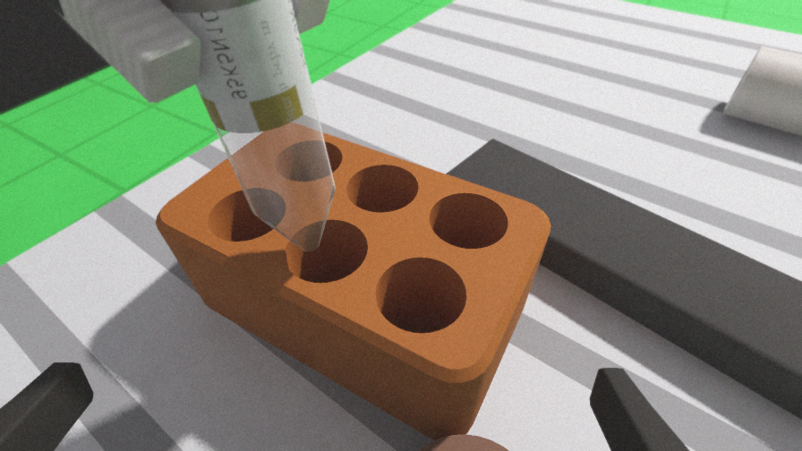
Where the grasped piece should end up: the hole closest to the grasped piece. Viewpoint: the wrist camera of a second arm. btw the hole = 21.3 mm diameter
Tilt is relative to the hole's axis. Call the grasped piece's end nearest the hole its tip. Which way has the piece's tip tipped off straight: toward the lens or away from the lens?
Toward the lens, by 2°.
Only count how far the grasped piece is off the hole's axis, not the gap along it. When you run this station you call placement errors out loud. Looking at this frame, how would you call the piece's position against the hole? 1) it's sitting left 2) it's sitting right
1
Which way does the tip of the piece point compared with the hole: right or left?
Right
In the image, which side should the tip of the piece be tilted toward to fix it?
Left
